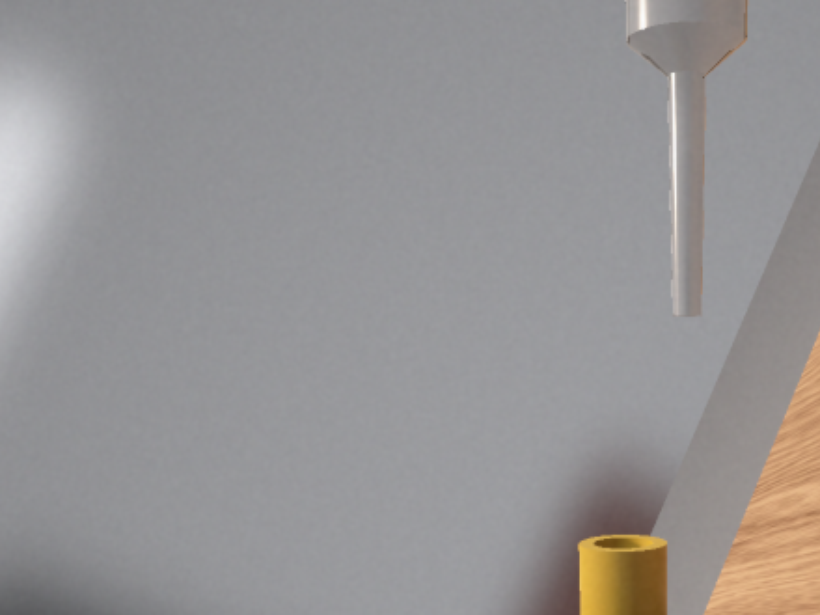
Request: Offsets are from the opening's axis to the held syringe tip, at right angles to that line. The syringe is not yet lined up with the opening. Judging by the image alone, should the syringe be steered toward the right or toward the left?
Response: Toward the left
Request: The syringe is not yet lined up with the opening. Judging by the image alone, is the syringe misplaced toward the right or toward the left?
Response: Toward the right
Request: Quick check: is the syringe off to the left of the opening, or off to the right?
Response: It's off to the right.
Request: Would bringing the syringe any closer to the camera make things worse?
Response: No
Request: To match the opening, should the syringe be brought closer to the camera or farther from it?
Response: Closer
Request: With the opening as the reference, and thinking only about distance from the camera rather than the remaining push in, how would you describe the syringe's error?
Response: Further from the camera than the target
